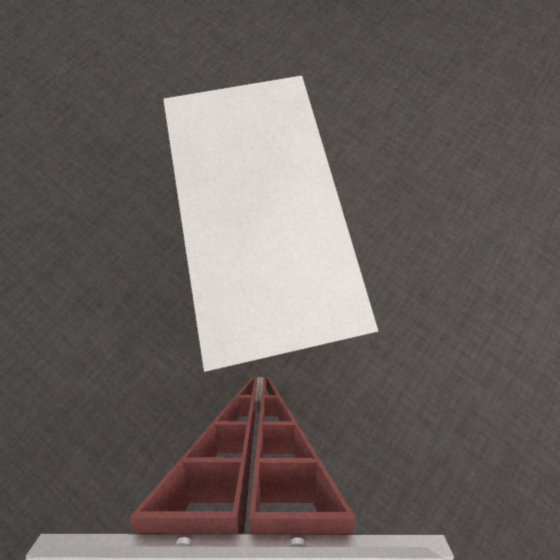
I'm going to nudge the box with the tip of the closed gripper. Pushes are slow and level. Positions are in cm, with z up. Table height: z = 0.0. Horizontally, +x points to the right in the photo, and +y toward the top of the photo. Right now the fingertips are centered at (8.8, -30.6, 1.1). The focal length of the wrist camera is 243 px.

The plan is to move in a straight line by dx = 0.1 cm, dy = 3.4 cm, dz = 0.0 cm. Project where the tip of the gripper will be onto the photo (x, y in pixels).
(262, 328)

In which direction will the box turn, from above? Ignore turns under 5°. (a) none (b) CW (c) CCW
a
